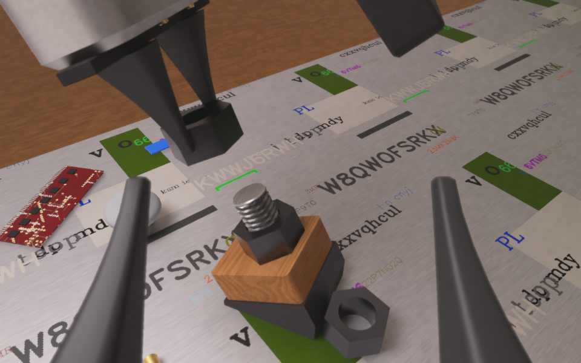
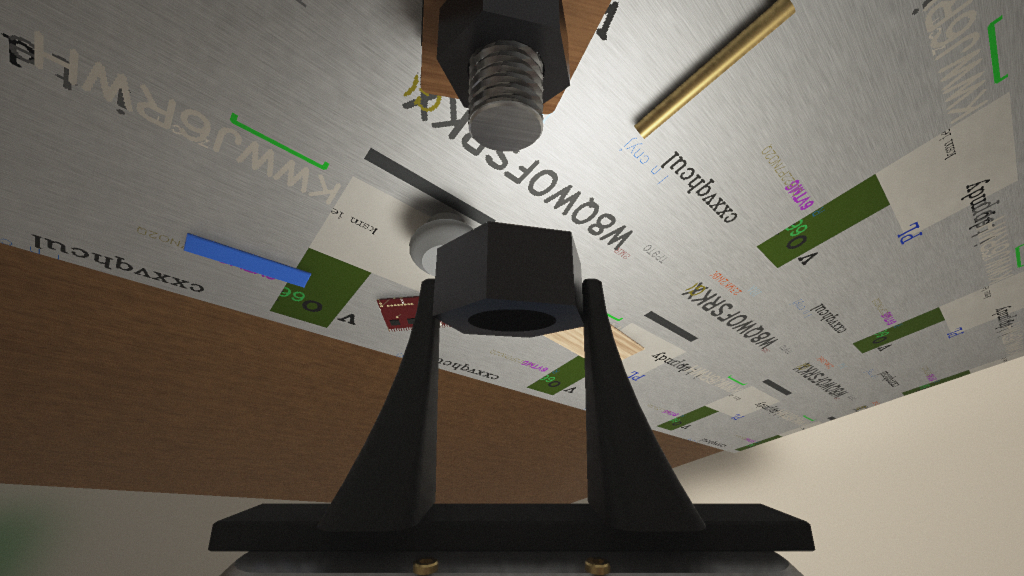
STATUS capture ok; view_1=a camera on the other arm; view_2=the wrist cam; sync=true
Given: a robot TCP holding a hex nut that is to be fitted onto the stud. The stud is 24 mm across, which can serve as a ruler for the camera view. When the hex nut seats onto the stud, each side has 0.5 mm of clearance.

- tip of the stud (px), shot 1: x=248, y=193
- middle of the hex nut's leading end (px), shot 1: x=209, y=146
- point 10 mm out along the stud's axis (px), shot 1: x=241, y=180
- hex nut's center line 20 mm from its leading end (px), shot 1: x=195, y=116
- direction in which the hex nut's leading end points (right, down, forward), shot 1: [0.32, 0.82, 0.47]
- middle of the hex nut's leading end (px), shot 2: x=512, y=255
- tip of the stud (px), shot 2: x=505, y=130
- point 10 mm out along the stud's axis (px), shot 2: x=505, y=159
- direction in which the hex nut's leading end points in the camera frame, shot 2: [0.00, -0.94, 0.33]
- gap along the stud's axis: 38.3 mm
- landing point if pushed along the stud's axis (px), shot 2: x=512, y=144
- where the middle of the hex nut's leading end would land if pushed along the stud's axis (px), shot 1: x=237, y=197
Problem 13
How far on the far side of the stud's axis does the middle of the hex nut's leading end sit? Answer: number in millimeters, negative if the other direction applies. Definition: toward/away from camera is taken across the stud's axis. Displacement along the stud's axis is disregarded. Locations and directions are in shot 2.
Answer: 7.0
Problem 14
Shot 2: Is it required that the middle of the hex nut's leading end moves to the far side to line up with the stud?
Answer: no
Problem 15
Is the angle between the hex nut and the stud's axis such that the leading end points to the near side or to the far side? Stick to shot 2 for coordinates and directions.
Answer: far side
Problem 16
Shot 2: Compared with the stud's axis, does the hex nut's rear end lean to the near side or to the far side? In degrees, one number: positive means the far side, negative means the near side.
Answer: -4
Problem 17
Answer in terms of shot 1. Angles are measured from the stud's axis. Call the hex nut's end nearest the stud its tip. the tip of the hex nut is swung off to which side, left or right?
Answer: left
